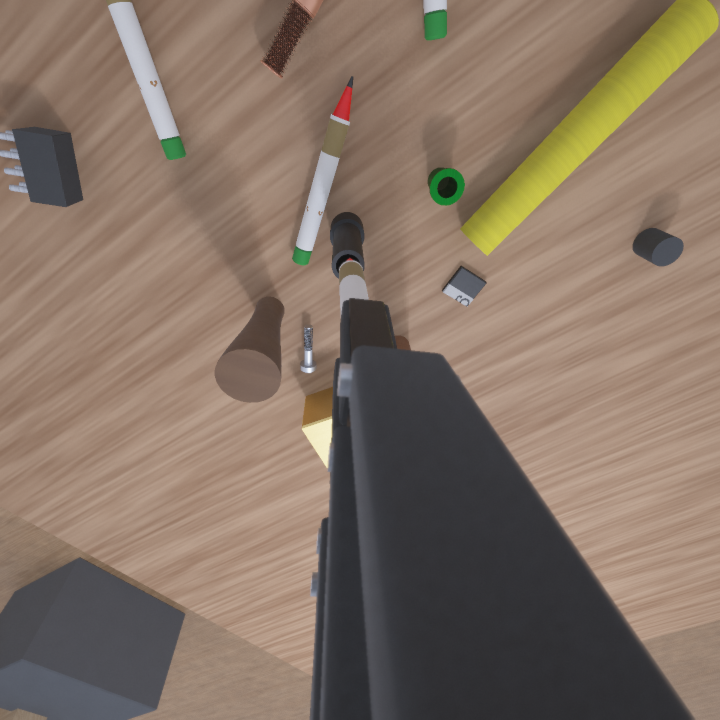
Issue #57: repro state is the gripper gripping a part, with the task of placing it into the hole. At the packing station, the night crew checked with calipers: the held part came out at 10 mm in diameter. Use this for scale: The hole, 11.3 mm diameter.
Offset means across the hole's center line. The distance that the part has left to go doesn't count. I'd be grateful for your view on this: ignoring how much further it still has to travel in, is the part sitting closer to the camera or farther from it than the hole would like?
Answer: closer

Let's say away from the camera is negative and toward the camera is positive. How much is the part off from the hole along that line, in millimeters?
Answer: +4.5 mm

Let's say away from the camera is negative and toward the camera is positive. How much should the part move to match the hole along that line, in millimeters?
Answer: -4.5 mm

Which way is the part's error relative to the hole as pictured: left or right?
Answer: Right

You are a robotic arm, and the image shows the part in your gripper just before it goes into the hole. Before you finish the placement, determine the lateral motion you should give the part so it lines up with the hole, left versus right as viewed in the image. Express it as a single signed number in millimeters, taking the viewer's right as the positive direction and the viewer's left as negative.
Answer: -0.7 mm

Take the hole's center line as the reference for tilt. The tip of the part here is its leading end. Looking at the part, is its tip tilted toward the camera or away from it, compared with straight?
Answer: away
